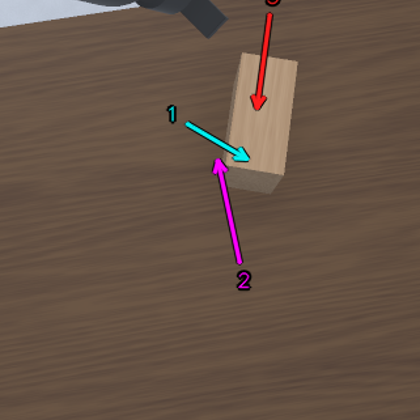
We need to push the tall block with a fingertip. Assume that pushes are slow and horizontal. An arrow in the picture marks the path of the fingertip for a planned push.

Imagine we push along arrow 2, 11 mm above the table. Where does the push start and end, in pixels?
From (239, 262) to (217, 161)

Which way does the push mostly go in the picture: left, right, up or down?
up

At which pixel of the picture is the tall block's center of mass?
(256, 125)

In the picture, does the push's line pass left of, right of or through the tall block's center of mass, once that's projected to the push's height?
Left of it

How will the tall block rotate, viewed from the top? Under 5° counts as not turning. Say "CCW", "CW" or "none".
CW
